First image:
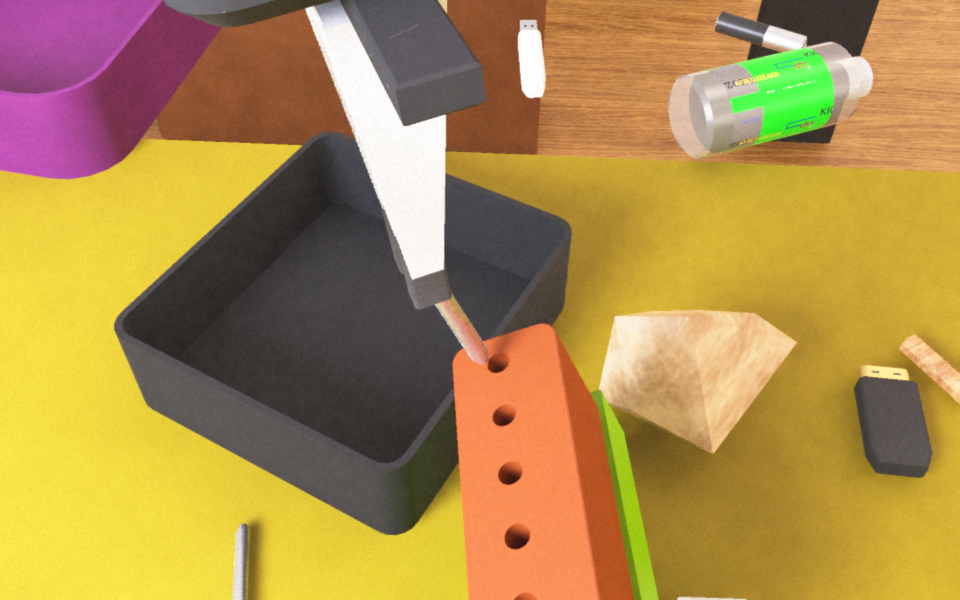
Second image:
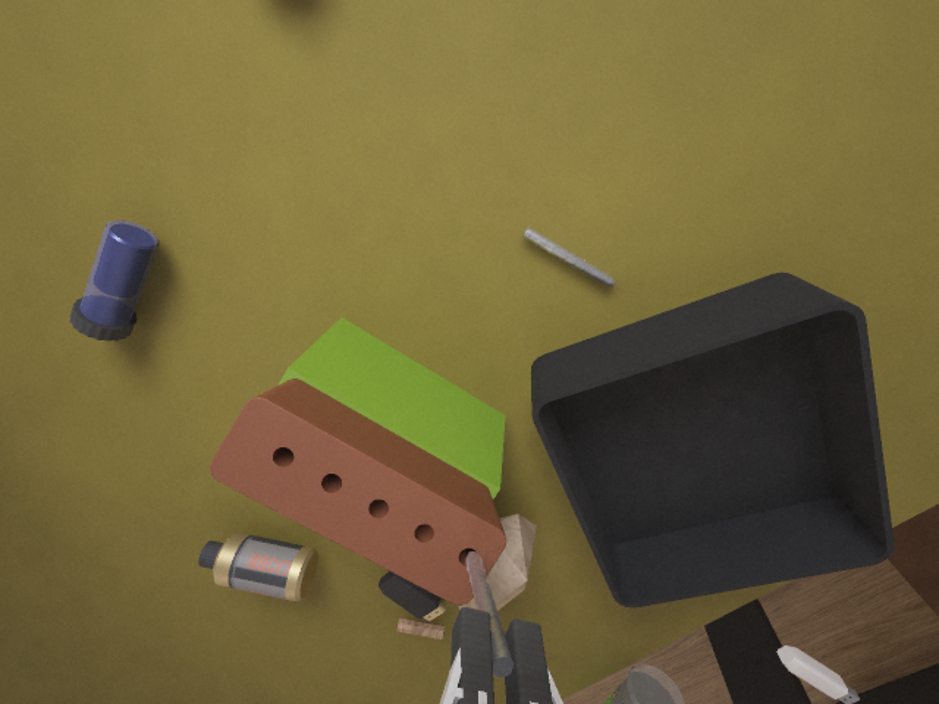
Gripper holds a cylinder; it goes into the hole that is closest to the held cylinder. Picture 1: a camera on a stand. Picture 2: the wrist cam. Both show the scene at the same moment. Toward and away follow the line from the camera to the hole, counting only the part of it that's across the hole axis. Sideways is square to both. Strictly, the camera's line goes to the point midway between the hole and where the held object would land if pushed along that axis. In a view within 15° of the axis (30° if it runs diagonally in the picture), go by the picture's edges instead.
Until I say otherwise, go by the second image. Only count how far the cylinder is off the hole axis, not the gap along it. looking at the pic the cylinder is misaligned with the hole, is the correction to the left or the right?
to the left

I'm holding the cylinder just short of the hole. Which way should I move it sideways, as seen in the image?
Left.

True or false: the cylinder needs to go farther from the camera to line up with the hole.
True

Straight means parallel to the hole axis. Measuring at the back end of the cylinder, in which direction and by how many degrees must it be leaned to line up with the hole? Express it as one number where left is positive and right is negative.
+2.6°

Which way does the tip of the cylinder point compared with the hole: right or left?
Left
